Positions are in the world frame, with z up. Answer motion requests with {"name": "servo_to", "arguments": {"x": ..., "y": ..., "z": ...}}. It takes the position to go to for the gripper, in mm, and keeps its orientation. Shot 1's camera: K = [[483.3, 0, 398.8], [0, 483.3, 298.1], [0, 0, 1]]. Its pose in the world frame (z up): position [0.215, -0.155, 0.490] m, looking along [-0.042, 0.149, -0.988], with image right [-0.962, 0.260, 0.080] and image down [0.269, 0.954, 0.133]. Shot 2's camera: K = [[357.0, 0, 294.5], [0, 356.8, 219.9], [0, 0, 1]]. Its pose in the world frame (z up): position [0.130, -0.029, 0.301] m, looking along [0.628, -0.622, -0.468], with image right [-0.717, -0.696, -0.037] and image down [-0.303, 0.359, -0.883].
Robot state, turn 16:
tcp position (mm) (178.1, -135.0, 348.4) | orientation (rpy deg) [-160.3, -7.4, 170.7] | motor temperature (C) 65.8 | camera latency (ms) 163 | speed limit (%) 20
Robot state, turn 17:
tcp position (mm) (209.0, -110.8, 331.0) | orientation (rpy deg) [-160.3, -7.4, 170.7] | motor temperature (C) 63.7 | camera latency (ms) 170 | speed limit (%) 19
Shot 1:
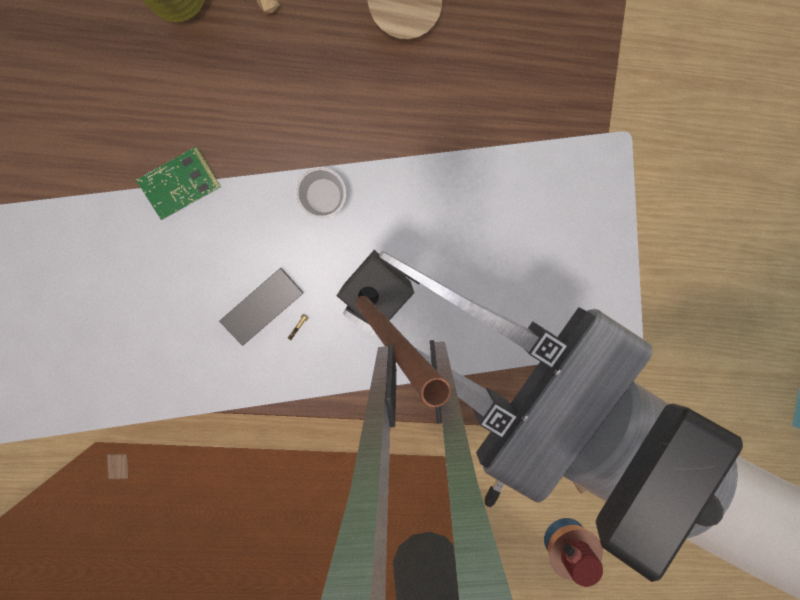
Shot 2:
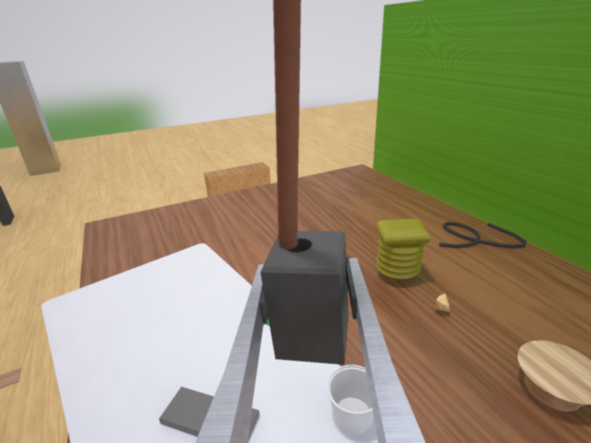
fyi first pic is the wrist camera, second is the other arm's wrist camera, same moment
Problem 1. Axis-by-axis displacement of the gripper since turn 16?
(30.9, 24.2, -17.4)
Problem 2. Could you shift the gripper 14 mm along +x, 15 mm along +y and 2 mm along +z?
{"name": "servo_to", "arguments": {"x": 223.0, "y": -95.8, "z": 333.0}}
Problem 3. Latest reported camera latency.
170 ms
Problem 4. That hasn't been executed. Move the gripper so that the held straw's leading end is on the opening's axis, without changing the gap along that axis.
{"name": "servo_to", "arguments": {"x": 205.2, "y": -113.1, "z": 331.3}}
